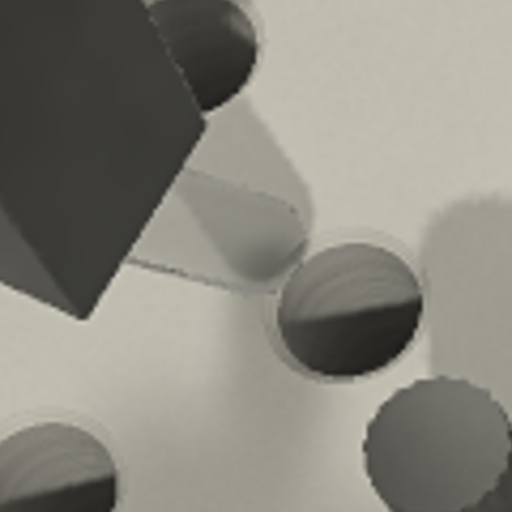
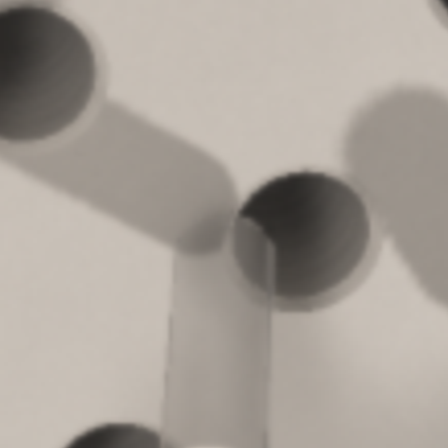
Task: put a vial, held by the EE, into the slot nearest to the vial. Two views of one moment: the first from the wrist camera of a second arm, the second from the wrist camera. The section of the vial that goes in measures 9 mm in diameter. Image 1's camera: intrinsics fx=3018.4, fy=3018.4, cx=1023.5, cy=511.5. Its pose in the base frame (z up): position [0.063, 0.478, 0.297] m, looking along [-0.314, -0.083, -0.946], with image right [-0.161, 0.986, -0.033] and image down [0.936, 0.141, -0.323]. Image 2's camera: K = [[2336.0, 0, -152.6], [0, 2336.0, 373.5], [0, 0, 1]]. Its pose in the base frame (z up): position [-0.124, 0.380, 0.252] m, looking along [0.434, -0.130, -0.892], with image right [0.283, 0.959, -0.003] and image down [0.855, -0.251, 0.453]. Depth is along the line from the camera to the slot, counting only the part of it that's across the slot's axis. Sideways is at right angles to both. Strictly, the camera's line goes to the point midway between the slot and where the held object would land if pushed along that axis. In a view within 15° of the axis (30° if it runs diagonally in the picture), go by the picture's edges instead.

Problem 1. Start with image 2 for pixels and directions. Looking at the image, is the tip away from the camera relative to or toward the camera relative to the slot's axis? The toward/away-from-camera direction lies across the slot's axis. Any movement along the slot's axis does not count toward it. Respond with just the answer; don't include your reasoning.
toward
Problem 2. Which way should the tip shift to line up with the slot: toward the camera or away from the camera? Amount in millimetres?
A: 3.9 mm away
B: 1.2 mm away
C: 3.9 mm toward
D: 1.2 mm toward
A
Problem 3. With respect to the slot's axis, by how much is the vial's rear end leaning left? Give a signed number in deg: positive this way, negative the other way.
15
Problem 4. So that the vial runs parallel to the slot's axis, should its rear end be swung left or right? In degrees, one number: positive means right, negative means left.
15
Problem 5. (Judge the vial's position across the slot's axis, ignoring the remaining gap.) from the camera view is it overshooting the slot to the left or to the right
to the left
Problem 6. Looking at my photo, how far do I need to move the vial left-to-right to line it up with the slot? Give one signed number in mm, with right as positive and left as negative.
+6.8 mm
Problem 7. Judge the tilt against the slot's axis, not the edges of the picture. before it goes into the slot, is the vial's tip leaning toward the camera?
yes
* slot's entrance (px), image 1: [346, 305]
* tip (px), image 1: [265, 247]
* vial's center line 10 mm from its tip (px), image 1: [201, 228]
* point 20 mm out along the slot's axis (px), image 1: [286, 209]
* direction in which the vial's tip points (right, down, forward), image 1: [0.30, 0.08, 0.95]
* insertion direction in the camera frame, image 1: [0.03, 0.32, 0.95]
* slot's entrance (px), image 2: [302, 240]
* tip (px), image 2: [224, 246]
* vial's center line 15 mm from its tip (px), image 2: [218, 364]
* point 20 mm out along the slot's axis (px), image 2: [342, 334]
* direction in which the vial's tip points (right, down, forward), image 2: [0.14, -0.72, 0.68]
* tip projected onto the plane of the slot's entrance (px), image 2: [219, 231]
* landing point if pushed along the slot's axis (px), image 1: [275, 262]
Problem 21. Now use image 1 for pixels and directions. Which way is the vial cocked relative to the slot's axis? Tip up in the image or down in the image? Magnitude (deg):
up, 14°
